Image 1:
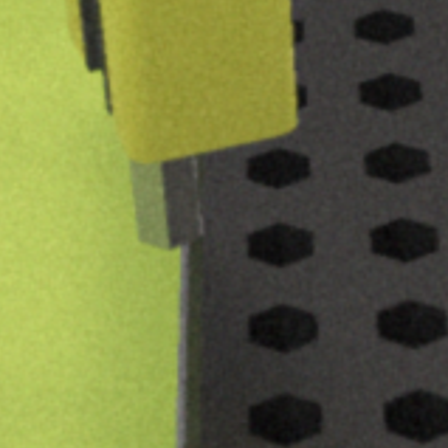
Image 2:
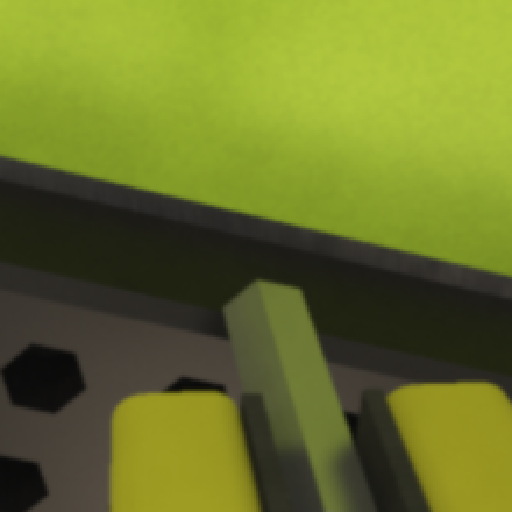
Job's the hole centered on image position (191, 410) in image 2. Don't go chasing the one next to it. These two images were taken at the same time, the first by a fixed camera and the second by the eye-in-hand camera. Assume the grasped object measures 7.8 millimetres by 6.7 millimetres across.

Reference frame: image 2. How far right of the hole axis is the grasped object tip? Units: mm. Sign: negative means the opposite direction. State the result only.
8
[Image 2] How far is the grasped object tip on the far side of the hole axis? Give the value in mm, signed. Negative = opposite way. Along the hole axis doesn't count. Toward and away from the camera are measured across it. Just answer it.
-9
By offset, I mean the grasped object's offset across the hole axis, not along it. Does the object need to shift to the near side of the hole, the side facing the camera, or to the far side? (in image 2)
far
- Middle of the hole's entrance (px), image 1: (280, 244)
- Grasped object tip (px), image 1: (169, 232)
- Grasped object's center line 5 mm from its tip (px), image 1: (165, 194)
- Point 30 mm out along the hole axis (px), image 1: (260, 5)
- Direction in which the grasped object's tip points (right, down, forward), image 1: [0.14, 0.88, 0.45]
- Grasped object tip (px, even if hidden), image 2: (264, 313)
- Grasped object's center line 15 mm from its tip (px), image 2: (294, 417)
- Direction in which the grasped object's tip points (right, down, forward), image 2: [-0.01, -0.54, 0.84]
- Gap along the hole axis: 0 mm
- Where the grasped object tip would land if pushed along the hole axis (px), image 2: (264, 312)
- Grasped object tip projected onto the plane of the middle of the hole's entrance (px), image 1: (170, 233)
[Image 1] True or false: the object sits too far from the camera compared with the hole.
True
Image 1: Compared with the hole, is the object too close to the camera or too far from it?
Too far
